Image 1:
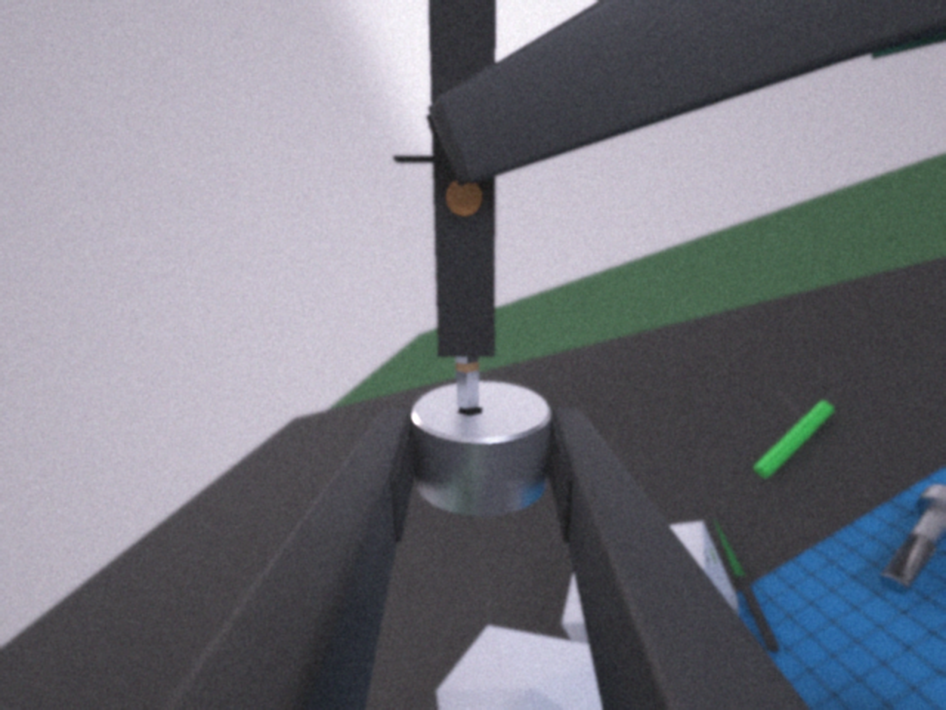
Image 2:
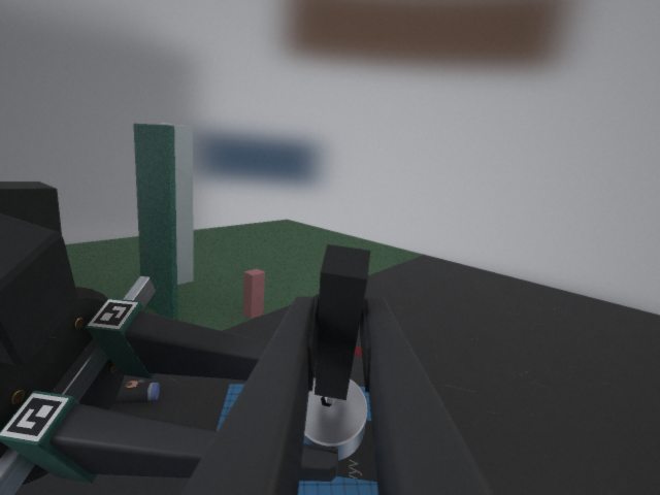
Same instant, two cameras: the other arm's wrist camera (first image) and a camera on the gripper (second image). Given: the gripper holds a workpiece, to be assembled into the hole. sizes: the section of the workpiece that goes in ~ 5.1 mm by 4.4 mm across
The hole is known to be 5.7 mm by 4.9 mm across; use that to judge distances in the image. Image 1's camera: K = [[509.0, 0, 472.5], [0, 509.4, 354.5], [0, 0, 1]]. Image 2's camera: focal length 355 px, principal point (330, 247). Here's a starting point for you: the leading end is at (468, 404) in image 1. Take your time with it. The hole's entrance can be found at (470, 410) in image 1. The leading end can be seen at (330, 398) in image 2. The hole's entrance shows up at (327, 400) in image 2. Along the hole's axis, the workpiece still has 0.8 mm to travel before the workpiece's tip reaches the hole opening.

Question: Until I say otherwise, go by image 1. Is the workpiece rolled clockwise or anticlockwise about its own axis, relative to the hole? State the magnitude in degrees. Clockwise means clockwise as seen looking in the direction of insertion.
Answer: 5° anticlockwise
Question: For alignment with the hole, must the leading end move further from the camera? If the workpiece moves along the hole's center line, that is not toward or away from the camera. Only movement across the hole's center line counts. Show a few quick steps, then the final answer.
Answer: Image 1: leading end at (468, 404), hole at (470, 410)
Image 2: leading end at (330, 398), hole at (327, 400)
Let g be the gap along the axis, d the offset away from image 1's camera, and s the offset to the right in image 1
s ≈ -0.5 mm
In image 1 it looks 1.3 mm out along the axis: 0.91 g + 0.42 d = 1.3
In image 2 it looks 1.4 mm across the axis (right is positive): 0.99 d - 0.13 s = 1.4
Solving: g = 0.8 mm, d = 1.3 mm
=> No
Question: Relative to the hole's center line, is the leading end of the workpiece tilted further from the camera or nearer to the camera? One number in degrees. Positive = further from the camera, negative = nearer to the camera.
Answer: -3
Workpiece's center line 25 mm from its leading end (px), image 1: (466, 280)
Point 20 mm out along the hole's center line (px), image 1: (469, 313)
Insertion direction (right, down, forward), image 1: [0.01, 0.95, 0.32]
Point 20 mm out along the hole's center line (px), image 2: (327, 373)
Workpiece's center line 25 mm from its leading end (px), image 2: (334, 364)
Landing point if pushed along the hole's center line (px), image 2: (330, 399)
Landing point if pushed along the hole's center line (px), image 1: (468, 407)
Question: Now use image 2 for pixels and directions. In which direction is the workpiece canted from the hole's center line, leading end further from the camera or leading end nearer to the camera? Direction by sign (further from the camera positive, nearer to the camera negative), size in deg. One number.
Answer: 0
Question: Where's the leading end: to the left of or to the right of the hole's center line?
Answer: Right
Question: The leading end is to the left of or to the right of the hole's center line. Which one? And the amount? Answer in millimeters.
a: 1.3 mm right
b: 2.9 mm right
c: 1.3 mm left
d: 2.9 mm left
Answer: a
